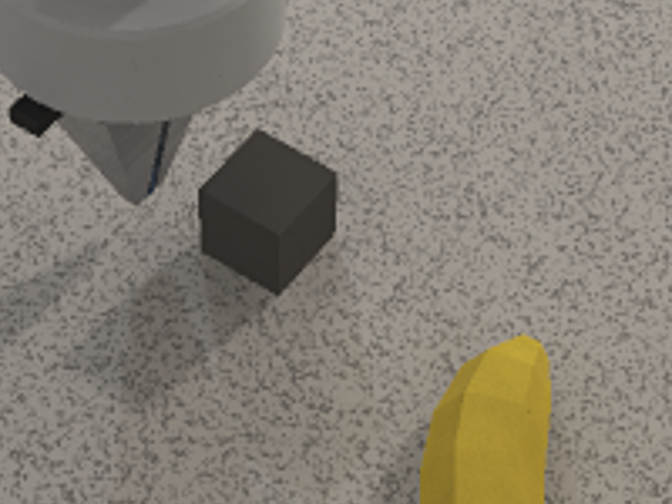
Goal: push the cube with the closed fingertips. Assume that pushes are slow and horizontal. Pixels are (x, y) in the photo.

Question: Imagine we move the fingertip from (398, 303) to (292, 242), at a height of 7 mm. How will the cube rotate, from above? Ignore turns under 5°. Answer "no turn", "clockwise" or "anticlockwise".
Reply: no turn
